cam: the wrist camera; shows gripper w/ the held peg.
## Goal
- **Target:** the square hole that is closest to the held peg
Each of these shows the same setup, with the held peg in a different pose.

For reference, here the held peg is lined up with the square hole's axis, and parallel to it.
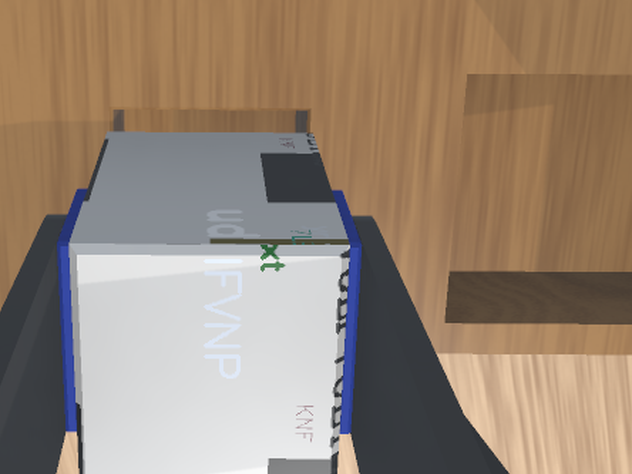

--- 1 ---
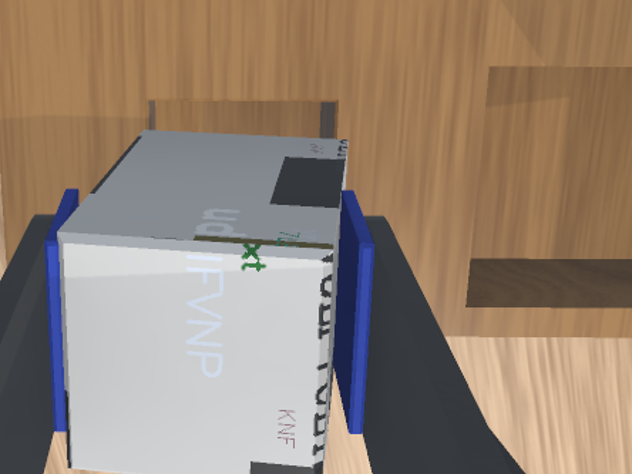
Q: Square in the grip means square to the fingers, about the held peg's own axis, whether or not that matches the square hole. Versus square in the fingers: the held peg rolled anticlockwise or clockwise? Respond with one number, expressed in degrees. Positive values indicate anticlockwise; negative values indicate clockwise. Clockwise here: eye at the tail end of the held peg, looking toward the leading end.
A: 0
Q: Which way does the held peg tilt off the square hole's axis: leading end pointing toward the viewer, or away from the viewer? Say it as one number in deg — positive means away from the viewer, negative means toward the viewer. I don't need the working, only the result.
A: 2

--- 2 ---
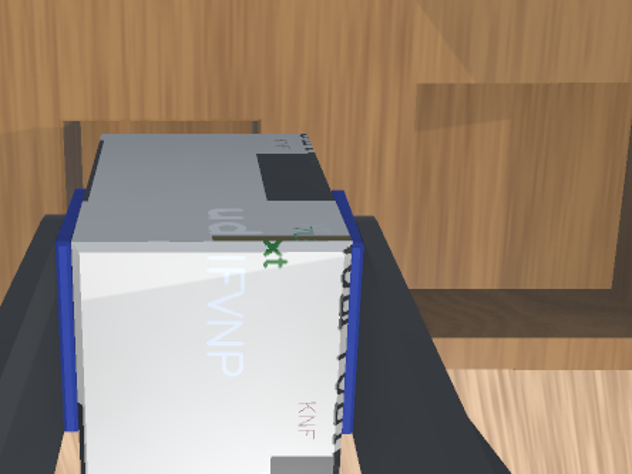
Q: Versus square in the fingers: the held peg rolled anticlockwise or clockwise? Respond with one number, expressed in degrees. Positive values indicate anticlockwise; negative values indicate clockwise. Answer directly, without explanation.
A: 0
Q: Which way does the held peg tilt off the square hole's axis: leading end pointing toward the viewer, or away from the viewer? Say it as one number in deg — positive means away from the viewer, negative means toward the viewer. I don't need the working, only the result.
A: -2

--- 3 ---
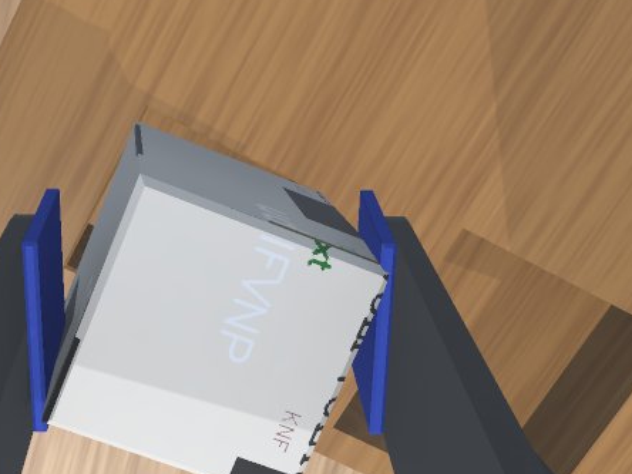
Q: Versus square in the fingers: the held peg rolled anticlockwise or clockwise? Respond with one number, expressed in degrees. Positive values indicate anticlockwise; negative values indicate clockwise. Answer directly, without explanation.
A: -22
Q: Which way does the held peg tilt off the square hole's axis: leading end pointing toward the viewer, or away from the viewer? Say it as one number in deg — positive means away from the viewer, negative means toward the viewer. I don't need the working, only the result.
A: 8

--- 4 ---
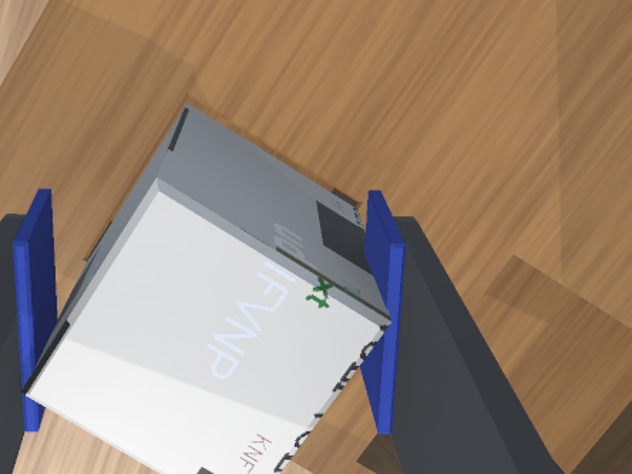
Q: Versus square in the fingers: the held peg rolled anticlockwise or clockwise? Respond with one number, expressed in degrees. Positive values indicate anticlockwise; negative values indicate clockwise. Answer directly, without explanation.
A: -32
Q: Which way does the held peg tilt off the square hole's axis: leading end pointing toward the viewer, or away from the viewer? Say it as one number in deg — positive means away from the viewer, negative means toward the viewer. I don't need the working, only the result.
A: 0

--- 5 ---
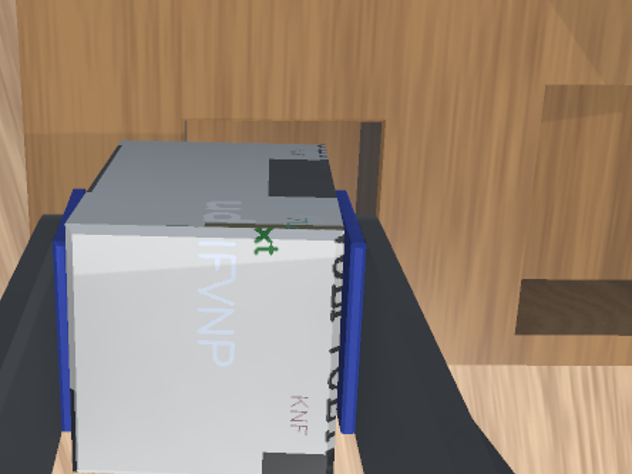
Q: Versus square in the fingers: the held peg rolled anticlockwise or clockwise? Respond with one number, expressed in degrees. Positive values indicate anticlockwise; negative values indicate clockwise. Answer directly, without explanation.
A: 0
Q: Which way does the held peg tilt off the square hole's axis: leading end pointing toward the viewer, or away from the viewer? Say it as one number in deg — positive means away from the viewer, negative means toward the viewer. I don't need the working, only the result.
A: 6

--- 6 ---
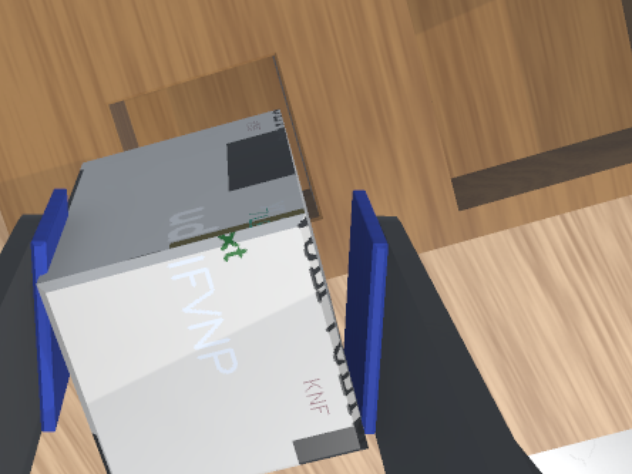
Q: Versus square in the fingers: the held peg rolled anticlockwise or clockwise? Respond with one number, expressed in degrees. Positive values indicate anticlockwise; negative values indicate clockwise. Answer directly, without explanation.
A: 16
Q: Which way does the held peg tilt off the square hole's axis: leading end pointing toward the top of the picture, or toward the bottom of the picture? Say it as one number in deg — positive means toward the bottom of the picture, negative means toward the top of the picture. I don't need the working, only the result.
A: -5

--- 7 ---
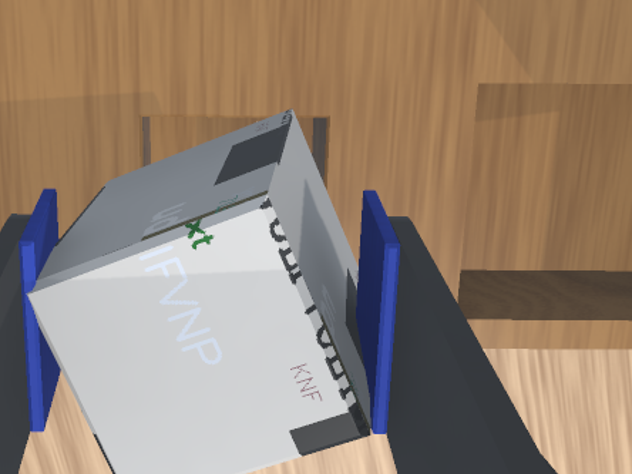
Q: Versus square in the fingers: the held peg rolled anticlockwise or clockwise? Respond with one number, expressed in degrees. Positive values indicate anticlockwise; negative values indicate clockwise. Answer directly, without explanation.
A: 24
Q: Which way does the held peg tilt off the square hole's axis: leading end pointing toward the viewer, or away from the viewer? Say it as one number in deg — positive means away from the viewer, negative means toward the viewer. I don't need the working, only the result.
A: 3
